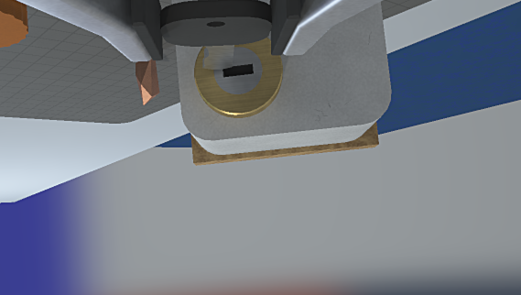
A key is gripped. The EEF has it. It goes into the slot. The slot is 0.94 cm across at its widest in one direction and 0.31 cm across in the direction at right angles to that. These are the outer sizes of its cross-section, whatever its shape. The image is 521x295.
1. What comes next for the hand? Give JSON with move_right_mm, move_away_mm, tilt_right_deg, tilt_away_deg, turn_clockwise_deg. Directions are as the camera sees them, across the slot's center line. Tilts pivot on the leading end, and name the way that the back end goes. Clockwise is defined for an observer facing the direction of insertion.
{"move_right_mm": 5.7, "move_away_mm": -2.9, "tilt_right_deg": -3, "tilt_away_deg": 6, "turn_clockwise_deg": -4}
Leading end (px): (217, 65)
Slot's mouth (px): (237, 70)
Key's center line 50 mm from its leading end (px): (215, 18)
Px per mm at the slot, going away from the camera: 3.2
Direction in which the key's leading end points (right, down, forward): [0.04, -0.02, 1.00]
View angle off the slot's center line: 16°
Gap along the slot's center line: 1.8 mm
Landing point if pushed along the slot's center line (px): (217, 66)
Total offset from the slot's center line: 6.4 mm
